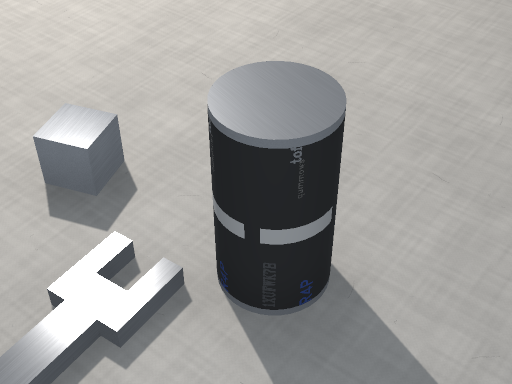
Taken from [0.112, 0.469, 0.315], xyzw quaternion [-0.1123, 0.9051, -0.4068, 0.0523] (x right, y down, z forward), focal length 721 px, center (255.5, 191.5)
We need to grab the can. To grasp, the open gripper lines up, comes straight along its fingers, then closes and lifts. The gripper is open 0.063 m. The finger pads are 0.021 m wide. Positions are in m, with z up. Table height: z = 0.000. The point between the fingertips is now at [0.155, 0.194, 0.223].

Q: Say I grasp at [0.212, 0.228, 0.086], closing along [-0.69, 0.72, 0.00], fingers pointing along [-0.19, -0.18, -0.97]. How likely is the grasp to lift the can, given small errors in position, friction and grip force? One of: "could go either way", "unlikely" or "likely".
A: unlikely
